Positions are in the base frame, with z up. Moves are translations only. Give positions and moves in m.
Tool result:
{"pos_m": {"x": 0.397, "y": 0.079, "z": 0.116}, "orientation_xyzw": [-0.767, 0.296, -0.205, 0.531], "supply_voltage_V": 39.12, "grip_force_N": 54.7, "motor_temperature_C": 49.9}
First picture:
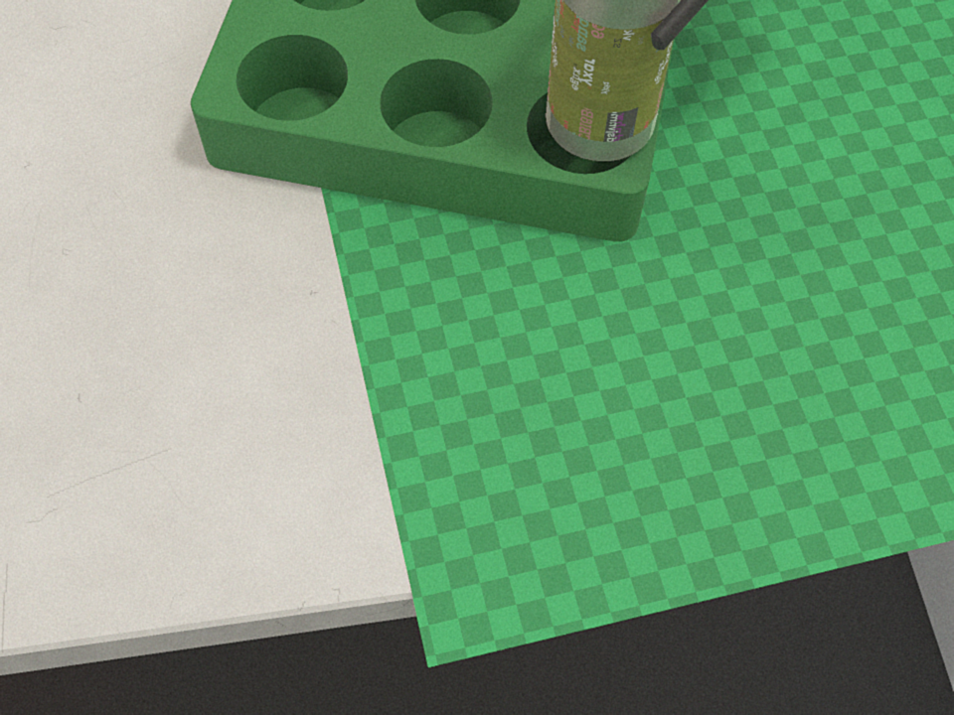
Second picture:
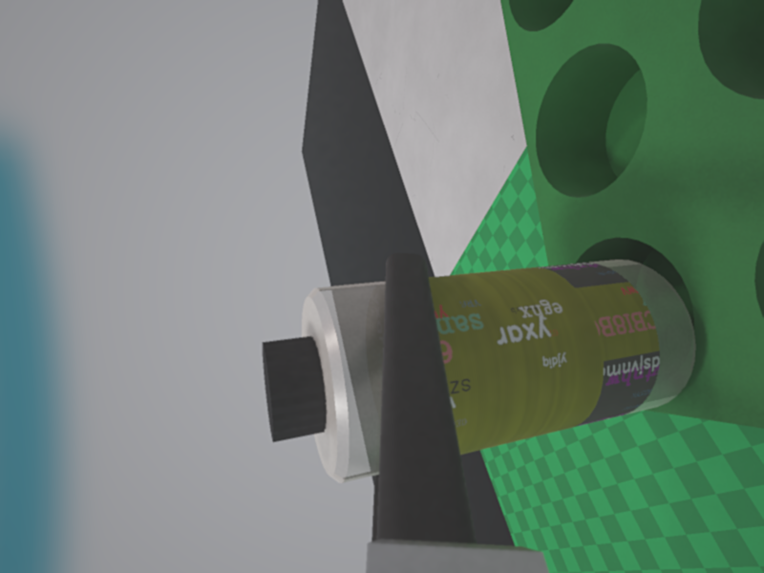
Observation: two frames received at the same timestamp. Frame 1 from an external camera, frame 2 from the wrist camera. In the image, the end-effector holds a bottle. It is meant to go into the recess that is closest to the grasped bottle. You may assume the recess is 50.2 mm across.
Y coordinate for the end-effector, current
0.079

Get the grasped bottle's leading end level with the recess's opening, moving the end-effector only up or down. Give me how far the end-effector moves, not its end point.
{"x": 0.000, "y": 0.000, "z": -0.003}
